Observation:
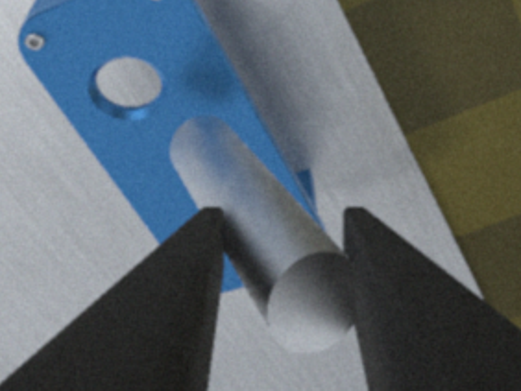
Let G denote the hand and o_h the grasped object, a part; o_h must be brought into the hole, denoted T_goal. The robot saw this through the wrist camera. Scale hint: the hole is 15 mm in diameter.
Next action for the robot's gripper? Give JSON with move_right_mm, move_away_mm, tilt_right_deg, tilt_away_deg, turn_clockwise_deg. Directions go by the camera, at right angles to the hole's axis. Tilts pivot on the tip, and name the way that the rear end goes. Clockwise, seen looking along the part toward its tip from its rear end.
{"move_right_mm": -18.4, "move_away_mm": -4.6, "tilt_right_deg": -14, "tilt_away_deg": 24, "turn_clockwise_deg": 0}
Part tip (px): [202, 147]
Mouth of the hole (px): [127, 89]
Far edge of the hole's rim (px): [124, 114]
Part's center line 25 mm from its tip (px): [236, 193]
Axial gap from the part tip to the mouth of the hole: 11.0 mm
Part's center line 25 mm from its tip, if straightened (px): [196, 239]
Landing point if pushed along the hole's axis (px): [204, 114]
